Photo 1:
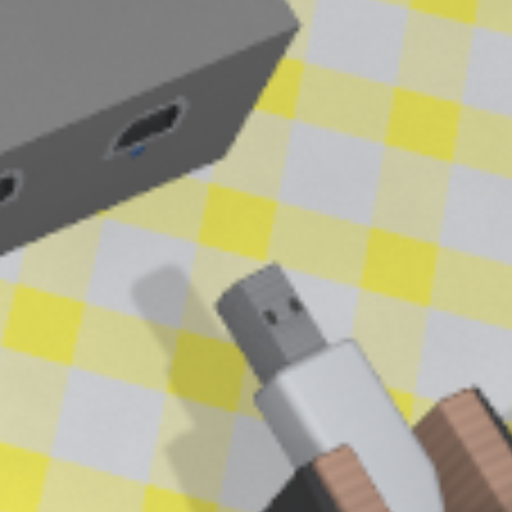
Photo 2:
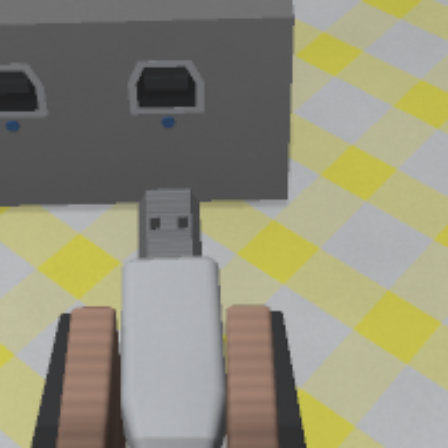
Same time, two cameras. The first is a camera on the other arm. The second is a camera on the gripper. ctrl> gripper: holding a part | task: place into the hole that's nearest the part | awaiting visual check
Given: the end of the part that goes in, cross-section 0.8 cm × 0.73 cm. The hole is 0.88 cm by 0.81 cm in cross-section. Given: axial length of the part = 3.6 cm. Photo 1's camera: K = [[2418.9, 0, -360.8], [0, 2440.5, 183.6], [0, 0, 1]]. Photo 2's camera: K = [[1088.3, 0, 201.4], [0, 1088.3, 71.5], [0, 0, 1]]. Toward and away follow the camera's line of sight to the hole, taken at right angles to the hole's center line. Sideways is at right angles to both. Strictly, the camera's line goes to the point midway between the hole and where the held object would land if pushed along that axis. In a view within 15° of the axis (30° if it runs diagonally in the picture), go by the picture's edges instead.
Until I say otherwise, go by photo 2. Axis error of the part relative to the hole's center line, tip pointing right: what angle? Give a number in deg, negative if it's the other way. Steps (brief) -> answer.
Tip at (168, 205)
30 mm back along its center line: (174, 416)
If it were straight, that would be at (165, 408)
The difference has a component of 9.5 px right
At about 8.99 px/mm, that's 9.5 / 8.99 = 1.1 mm
Its rear end leans asin(1.1 / 30) = 2° that way, so its tip points left
Final answer: -2

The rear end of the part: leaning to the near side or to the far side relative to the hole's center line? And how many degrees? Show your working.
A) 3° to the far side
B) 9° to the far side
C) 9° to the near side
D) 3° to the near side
If it were straight, the part would be seen about 48° from end-on
It's seen about 51° from end-on
Its rear end leans 51 - 48 = 3° to the far side, so its tip points to the near side
Final answer: A
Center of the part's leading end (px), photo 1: (248, 281)
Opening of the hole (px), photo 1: (148, 126)
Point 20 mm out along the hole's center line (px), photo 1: (230, 261)
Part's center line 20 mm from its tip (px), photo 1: (337, 424)
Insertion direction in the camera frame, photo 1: [-0.43, -0.83, 0.37]
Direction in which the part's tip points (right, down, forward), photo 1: [-0.45, -0.84, 0.31]
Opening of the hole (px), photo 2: (166, 87)
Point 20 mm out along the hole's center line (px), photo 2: (163, 187)
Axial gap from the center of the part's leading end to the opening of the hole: 23.2 mm
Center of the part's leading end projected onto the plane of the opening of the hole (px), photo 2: (170, 88)
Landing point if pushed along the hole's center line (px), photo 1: (153, 125)

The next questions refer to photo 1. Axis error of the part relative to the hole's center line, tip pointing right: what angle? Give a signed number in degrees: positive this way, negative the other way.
0
